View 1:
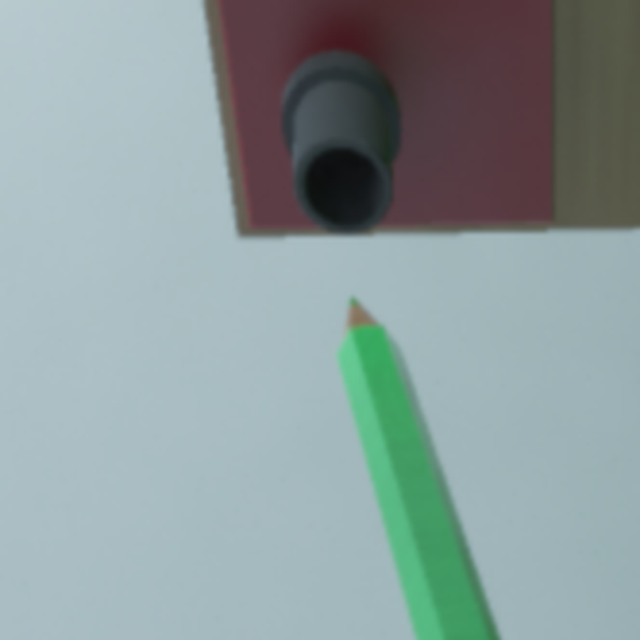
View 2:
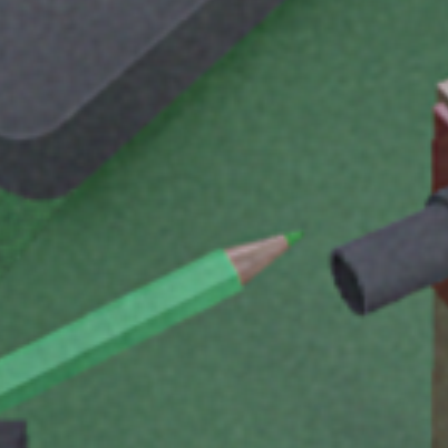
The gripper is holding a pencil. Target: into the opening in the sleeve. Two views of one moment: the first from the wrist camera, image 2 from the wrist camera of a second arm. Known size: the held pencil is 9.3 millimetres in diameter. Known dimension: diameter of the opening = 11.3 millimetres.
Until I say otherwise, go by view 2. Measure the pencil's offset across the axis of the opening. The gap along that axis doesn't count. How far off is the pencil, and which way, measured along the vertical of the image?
12.3 mm toward the top

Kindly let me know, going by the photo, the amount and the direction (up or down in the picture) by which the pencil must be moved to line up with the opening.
Down, 12.3 mm

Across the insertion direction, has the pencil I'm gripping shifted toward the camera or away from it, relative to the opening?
It has shifted away from the camera.

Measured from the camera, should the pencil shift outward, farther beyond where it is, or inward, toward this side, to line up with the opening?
Inward

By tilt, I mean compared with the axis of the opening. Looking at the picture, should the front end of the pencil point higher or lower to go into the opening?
lower

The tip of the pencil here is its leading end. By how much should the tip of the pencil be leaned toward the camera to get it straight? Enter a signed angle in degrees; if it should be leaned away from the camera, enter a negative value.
-6.6°

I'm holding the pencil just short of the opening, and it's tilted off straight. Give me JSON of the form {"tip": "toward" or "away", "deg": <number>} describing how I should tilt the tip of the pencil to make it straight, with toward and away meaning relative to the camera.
{"tip": "away", "deg": 6.6}
